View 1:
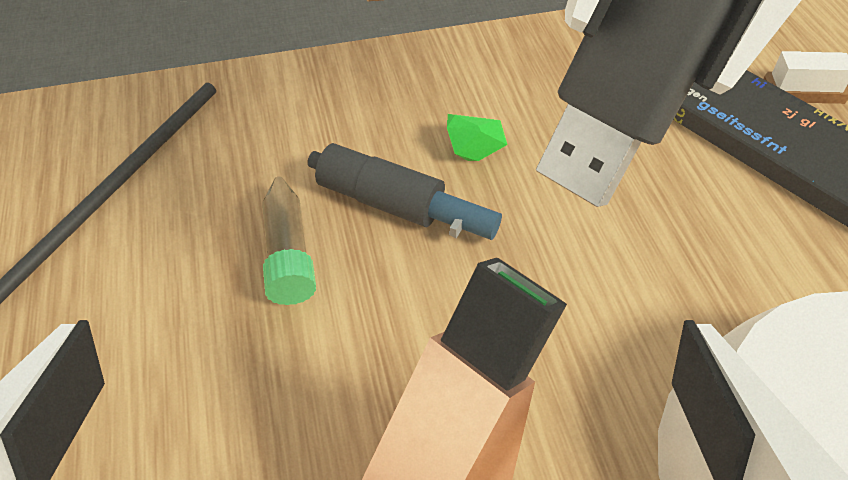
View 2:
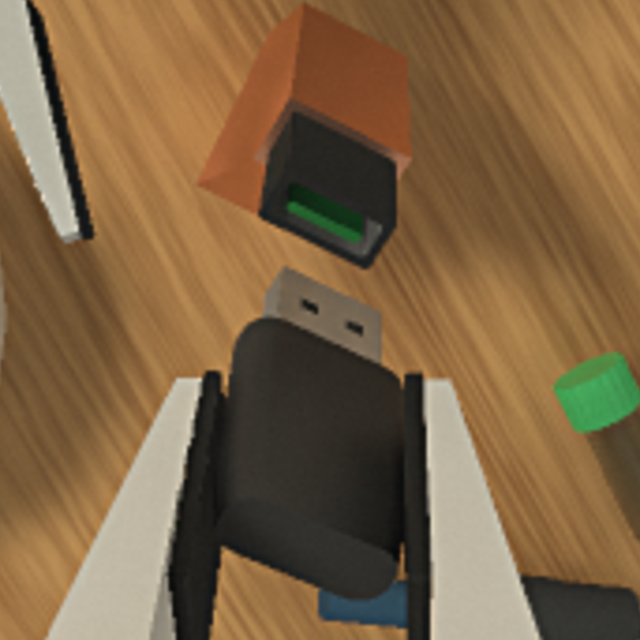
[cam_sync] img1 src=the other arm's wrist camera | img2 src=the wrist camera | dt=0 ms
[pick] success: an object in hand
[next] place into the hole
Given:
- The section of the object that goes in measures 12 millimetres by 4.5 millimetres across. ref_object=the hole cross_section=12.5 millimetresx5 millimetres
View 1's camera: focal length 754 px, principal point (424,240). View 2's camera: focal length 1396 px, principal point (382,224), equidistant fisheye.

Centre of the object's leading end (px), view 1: (570,188)
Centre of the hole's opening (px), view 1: (522,283)
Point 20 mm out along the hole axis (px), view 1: (576,179)
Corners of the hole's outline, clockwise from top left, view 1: (486,266), (499,262), (558,301), (546,307)
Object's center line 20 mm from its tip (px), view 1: (631,71)
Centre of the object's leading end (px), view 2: (323,303)
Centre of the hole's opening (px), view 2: (327,220)
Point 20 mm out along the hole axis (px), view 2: (321,311)
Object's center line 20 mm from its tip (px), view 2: (316,416)
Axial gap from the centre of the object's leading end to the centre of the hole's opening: 18.3 mm
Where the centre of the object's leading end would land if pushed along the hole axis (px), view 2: (329,220)
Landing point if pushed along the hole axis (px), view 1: (521,283)
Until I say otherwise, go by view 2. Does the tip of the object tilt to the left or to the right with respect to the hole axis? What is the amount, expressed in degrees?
0°
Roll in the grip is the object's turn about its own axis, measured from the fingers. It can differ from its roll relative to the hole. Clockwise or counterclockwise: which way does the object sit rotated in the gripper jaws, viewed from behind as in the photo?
Clockwise
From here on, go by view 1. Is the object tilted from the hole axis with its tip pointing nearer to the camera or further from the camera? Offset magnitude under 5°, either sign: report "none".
none
